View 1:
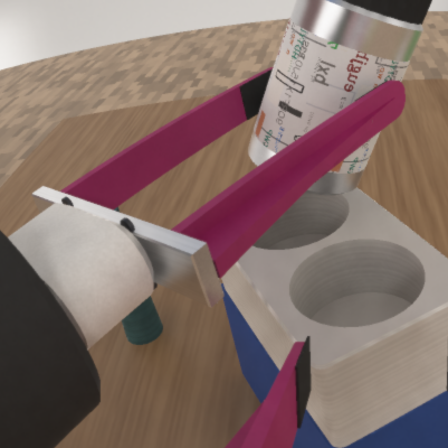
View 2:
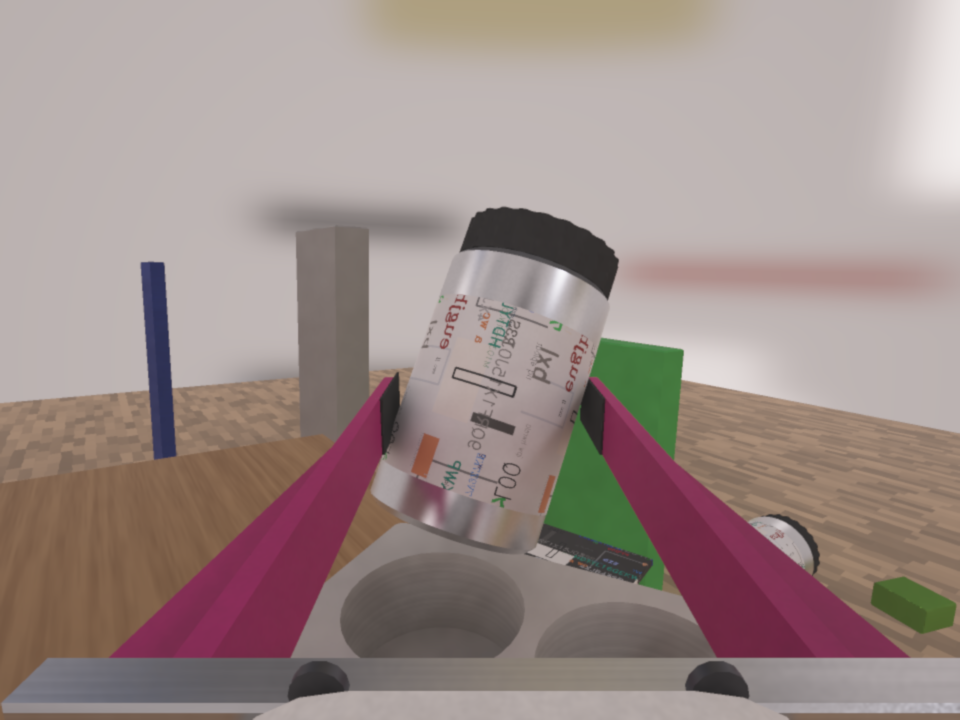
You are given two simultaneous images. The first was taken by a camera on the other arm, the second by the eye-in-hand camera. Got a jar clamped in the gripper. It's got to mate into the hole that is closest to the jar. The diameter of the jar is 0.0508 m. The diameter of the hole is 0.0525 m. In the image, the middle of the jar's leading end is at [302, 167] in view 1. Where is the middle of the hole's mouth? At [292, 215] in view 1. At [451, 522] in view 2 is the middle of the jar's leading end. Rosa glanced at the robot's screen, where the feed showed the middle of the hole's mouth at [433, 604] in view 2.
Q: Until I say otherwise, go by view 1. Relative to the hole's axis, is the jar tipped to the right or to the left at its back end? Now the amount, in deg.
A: 27 deg right
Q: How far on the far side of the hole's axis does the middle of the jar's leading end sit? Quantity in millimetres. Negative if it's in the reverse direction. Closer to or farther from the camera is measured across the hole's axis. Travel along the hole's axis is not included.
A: 2
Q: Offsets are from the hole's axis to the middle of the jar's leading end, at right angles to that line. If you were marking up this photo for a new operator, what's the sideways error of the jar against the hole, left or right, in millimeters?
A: Right, 9 mm
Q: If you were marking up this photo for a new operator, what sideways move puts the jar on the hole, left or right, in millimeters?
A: Left, 9 mm
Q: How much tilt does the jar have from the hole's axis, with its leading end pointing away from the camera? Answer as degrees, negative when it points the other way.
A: -1
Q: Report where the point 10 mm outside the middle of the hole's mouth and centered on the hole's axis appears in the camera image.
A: [288, 196]
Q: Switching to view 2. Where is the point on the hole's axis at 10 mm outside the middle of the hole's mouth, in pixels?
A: [433, 573]
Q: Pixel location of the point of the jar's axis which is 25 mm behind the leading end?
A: [478, 440]
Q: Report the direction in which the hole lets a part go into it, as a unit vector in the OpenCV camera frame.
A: [0.00, 0.98, 0.22]
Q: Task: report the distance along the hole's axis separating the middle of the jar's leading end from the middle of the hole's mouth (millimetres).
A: 22
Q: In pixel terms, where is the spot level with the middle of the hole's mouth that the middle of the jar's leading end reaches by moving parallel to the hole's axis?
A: [452, 587]
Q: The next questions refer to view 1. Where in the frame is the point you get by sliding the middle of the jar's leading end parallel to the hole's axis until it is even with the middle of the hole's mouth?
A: [310, 208]
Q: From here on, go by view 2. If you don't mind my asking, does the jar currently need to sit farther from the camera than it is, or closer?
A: closer
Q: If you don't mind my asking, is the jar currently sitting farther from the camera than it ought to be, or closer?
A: farther
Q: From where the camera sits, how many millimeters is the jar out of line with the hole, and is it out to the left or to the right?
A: 5 mm, to the right
